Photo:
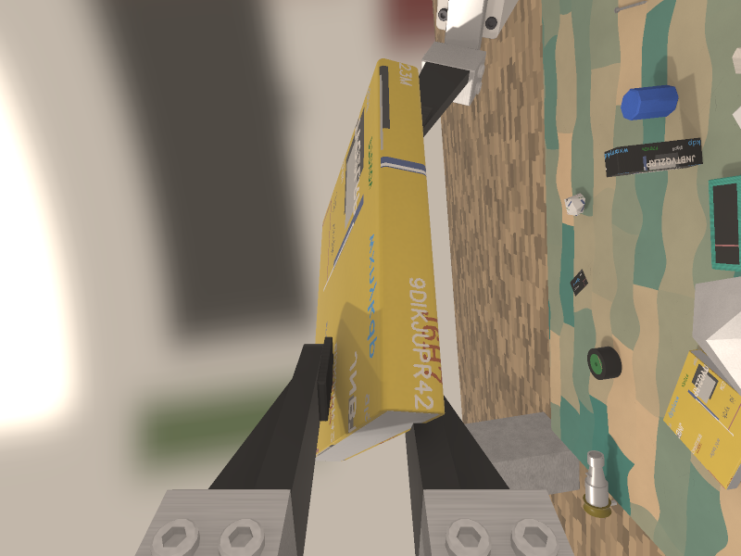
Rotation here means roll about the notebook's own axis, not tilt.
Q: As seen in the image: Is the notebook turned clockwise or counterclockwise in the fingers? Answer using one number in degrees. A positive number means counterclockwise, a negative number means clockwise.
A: -16
